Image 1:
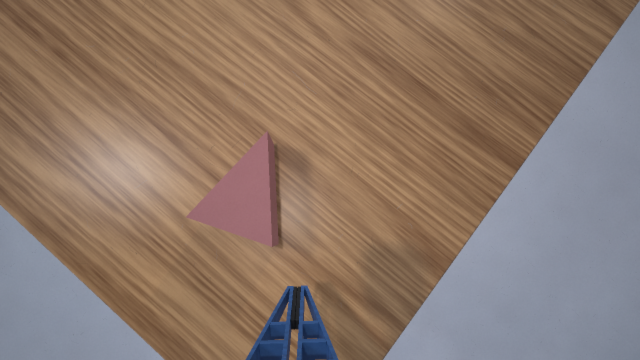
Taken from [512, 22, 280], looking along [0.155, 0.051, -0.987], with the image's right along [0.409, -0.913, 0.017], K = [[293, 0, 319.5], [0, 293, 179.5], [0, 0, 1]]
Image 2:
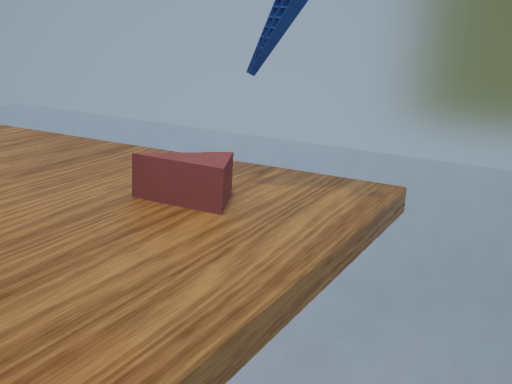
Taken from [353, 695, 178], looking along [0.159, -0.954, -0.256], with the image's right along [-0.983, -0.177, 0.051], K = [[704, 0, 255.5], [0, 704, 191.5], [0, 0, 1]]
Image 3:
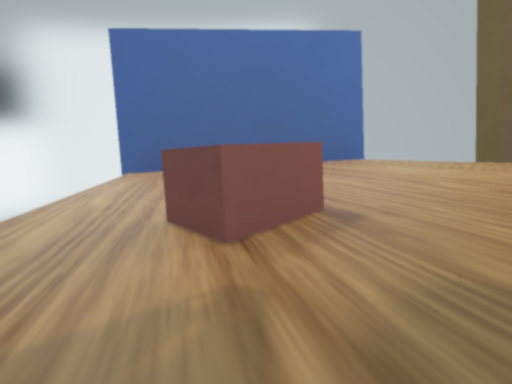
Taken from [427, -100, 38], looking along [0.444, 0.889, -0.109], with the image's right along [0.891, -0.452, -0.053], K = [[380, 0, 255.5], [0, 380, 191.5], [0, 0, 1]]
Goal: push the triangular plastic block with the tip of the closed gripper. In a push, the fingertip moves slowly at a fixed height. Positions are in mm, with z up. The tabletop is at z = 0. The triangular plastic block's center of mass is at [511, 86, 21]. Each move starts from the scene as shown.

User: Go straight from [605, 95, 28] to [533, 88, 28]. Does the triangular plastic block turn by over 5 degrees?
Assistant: No

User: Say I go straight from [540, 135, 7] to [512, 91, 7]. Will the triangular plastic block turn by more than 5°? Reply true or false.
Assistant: false

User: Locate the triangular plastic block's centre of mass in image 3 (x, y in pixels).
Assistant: [240, 184]

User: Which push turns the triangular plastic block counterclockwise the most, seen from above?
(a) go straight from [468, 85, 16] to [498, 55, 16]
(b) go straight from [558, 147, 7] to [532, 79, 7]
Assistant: (a)

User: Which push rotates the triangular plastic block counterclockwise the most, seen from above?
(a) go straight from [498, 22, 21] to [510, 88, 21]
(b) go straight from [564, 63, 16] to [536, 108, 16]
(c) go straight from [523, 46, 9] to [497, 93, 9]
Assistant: (b)

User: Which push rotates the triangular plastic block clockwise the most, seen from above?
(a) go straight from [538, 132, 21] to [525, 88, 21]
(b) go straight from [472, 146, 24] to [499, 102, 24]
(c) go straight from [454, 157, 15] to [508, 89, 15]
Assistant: (a)
